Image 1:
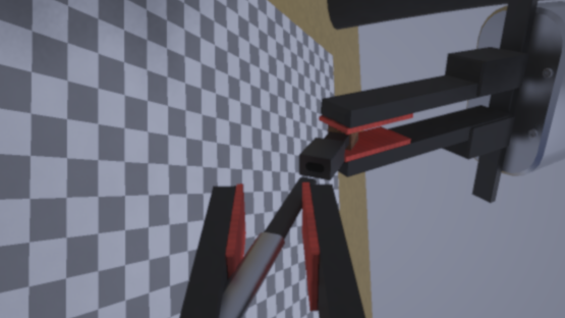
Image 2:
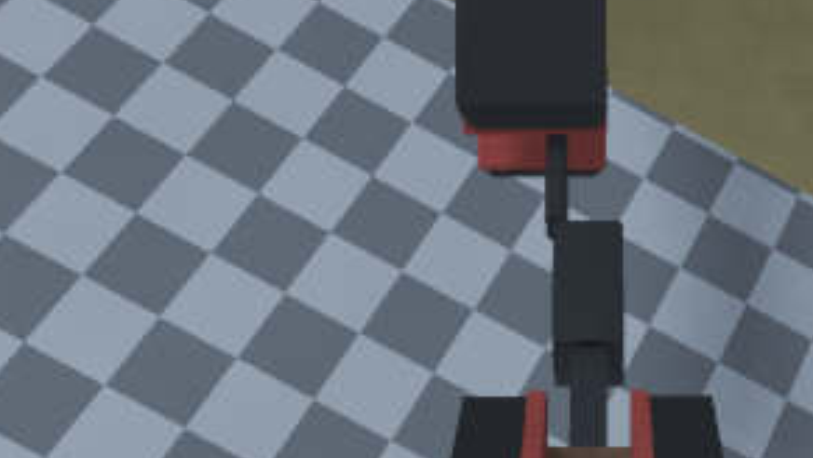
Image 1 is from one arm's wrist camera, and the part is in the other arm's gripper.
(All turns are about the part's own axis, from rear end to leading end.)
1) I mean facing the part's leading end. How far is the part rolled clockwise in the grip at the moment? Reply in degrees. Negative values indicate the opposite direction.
0
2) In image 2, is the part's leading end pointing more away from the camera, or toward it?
away
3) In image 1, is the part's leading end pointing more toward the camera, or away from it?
toward
